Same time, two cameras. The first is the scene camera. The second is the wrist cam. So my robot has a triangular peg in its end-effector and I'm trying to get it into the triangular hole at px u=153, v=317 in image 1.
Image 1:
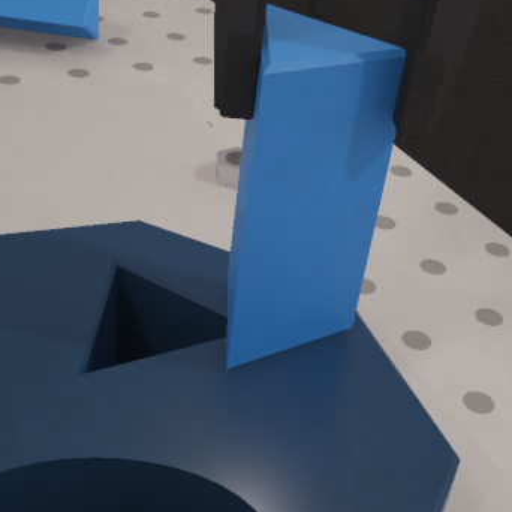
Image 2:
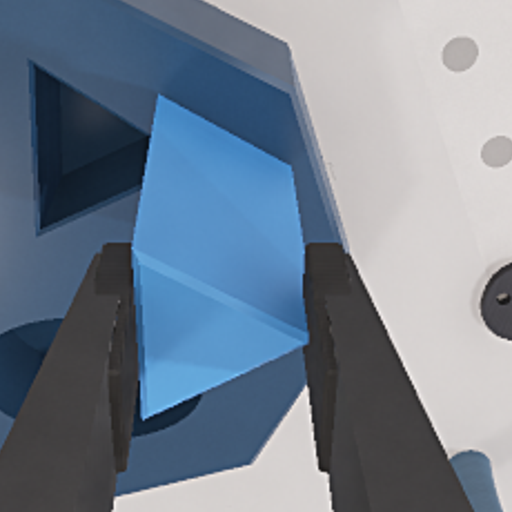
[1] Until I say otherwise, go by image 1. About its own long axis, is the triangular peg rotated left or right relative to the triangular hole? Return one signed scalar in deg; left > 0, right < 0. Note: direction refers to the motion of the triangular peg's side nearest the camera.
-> -4
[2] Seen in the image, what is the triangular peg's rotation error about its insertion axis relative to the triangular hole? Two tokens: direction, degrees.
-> anticlockwise 4
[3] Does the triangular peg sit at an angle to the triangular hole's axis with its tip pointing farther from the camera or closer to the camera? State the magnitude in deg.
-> farther, 1 deg
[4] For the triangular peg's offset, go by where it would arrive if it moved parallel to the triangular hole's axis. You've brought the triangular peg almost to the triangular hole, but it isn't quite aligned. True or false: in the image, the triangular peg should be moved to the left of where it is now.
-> True
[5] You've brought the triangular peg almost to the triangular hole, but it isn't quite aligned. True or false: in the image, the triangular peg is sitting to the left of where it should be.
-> False
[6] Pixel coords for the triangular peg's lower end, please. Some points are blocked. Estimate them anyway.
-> x=269, y=325
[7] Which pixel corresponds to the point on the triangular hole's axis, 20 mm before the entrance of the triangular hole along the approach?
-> x=155, y=245
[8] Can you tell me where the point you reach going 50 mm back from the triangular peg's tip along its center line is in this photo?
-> x=298, y=136
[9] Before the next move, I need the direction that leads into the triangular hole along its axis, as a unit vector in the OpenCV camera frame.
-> [-0.15, 0.81, 0.57]
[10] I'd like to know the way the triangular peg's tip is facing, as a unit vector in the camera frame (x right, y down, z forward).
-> [-0.16, 0.80, 0.58]
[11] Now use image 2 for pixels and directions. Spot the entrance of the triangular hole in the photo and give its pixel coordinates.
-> x=87, y=156
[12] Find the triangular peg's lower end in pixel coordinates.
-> x=204, y=164
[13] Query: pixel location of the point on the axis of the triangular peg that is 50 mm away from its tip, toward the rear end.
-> x=200, y=276
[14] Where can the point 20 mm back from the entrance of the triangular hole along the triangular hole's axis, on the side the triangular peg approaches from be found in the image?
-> x=74, y=193
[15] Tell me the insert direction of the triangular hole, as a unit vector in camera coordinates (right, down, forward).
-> [0.02, -0.52, 0.86]
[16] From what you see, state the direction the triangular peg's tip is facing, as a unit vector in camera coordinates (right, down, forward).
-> [0.00, -0.53, 0.85]
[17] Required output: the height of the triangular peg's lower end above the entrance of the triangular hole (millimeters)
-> 0.4 mm
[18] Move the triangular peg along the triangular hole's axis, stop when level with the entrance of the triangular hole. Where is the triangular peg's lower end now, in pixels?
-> x=204, y=163
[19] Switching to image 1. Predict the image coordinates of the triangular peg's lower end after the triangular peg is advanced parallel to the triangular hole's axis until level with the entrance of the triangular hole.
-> x=268, y=327
